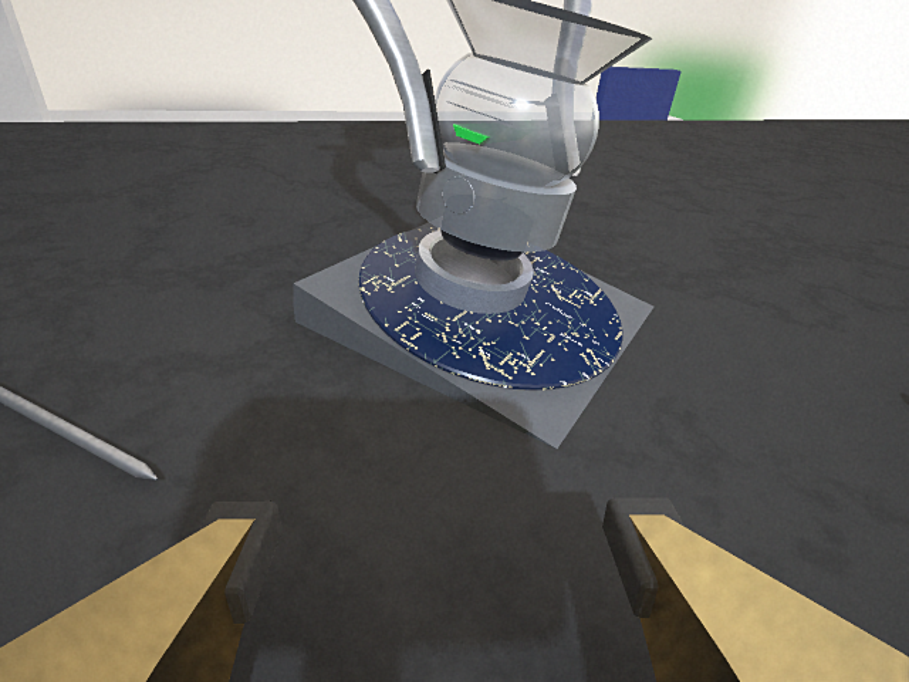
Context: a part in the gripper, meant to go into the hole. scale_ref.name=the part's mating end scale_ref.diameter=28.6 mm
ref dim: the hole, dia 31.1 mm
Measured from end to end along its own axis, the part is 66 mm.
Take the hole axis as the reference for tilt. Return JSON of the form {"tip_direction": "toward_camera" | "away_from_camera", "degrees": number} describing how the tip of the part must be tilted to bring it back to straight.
{"tip_direction": "away_from_camera", "degrees": 6.1}
